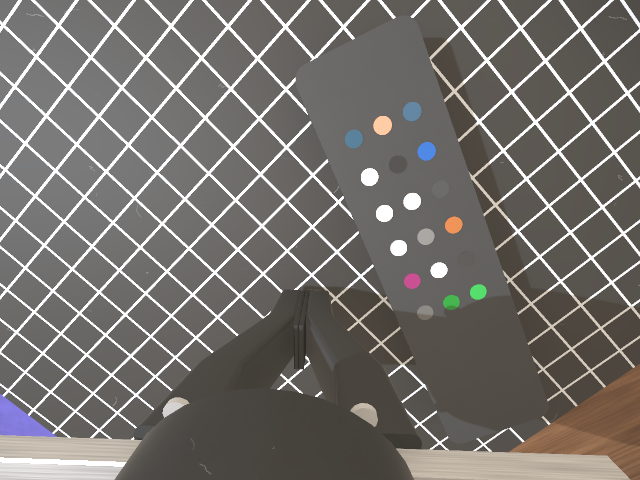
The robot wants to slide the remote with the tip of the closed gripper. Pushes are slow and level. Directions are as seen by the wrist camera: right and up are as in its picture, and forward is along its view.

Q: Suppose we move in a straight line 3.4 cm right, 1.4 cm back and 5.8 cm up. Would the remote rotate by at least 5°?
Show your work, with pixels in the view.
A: The push goes from (305, 307) to (382, 180).
In the view, it goes mostly up.
The center of mass is at (428, 255).
The push's line passes left of the center of mass.
Pushing up, left of the center of mass, turns it clockwise.
Answer: Yes

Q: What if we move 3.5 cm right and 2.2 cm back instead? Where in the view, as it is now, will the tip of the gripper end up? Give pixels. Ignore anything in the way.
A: (390, 319)

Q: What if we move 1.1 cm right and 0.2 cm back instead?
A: (327, 308)

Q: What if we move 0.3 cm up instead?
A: (305, 300)
